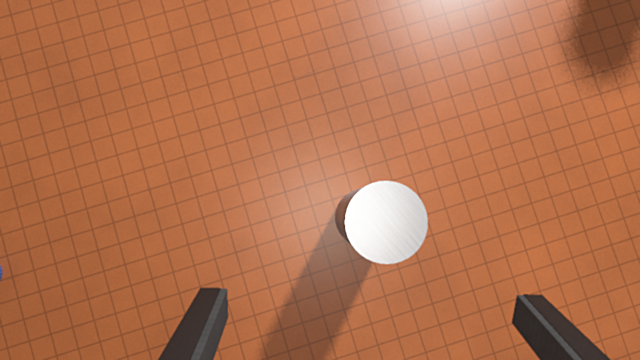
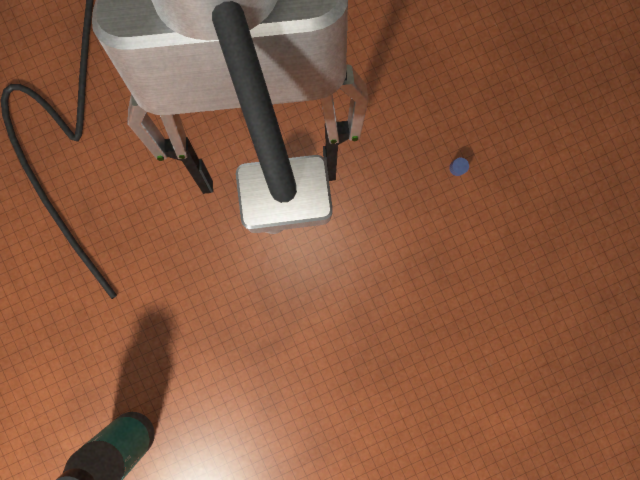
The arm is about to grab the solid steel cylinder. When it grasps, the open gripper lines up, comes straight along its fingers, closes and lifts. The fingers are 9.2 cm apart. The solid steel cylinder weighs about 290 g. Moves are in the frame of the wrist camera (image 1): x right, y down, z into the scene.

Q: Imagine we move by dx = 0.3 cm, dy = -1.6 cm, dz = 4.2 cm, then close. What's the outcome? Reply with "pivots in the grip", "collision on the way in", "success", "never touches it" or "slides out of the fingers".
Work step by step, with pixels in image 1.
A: Open fingertips: [257, 235] and [471, 240]
Their height above the table: 2.4 cm
Way in: clear.
The fingers overlap it by 3.1 cm from their tips.
Width at the pads: 2.6 cm
Once gripped, the pads press on it about 15° from head-on.
Weight: about 290 g
Center of mass: [372, 219]
The pads can hold that.
Answer: success

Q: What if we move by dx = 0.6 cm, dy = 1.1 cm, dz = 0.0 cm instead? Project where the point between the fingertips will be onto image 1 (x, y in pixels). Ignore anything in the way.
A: [391, 341]

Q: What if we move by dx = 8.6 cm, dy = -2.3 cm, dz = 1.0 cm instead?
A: [616, 230]
